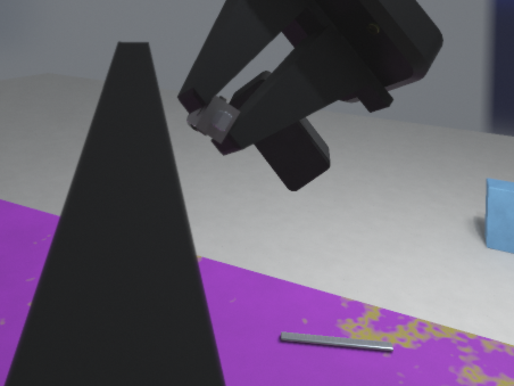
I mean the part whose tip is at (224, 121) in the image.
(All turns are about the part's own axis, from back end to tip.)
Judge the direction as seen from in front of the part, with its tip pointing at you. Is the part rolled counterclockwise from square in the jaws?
Yes

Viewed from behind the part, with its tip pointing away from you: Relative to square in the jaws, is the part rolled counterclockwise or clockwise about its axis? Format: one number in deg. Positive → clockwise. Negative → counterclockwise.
17

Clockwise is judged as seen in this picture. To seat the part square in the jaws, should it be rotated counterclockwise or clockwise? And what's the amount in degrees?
Clockwise, 17 degrees
